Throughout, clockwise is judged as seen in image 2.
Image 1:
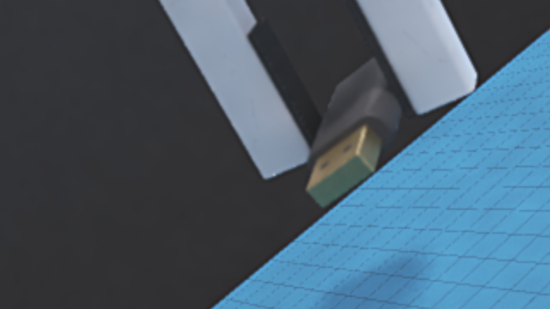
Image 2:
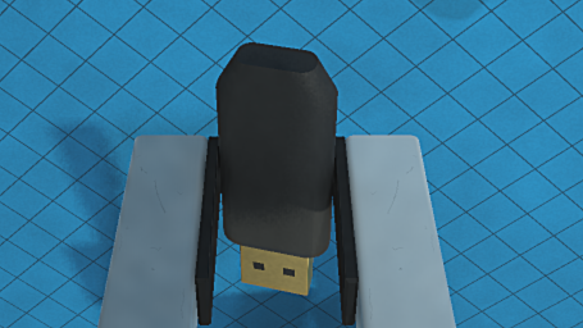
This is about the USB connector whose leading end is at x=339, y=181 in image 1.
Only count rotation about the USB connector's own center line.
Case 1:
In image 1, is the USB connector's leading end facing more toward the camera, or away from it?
toward
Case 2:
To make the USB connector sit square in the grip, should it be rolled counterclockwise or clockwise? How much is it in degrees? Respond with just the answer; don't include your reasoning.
13.4° counterclockwise
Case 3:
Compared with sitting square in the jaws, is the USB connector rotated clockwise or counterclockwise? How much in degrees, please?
13.4° clockwise
